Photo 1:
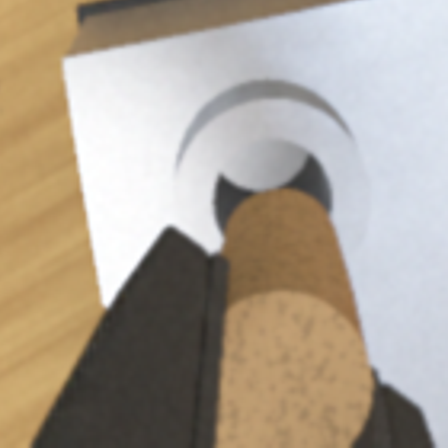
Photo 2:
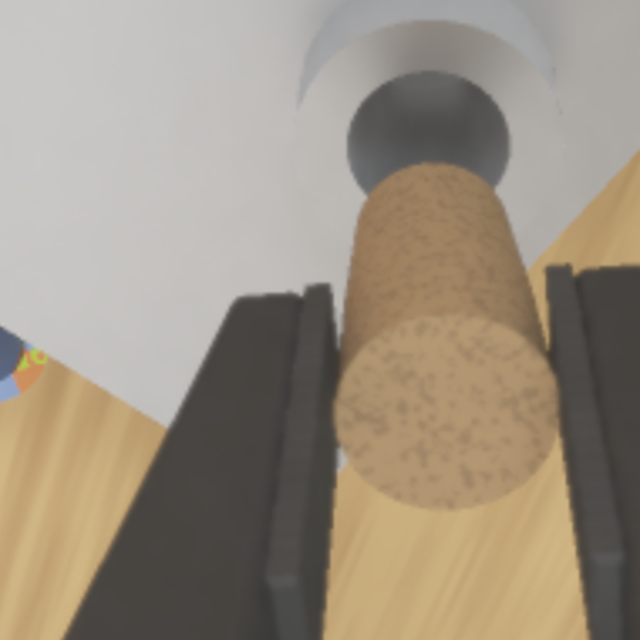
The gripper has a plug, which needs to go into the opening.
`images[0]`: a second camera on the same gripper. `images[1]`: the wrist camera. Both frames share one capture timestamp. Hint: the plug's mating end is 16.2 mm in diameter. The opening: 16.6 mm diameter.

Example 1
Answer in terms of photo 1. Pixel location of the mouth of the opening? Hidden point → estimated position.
x=272, y=201

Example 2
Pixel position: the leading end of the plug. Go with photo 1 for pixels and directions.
x=280, y=247

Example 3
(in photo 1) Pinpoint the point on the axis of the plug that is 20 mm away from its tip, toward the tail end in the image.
x=281, y=320

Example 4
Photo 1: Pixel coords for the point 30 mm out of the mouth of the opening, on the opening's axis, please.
x=288, y=283

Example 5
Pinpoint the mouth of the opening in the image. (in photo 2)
x=428, y=147

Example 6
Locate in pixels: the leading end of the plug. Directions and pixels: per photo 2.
x=432, y=234

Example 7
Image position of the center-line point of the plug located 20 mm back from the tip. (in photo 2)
x=440, y=334

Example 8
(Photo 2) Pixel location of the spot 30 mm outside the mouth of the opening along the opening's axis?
x=432, y=297

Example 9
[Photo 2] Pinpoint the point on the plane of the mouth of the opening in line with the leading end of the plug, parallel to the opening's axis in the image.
x=429, y=147

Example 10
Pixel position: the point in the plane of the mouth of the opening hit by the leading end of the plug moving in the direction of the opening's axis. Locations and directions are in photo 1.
x=271, y=200

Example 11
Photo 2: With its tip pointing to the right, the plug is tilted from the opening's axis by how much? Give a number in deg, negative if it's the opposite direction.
-1

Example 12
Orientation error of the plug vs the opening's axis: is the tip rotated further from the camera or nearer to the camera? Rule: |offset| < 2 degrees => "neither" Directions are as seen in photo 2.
further

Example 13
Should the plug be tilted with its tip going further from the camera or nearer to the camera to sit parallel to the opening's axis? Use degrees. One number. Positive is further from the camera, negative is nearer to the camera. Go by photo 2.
-4
